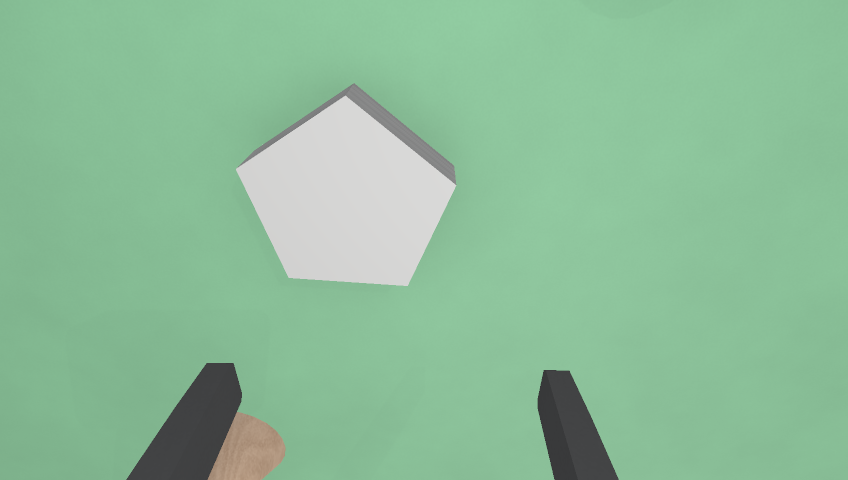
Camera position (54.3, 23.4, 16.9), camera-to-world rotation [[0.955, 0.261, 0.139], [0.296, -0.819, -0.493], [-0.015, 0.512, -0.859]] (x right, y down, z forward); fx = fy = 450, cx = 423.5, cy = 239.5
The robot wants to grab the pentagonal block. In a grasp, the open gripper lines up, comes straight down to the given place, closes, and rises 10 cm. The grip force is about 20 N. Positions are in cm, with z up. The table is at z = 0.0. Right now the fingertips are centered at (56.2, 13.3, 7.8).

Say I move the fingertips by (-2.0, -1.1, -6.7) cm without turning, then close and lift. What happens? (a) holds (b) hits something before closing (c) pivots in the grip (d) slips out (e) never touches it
a
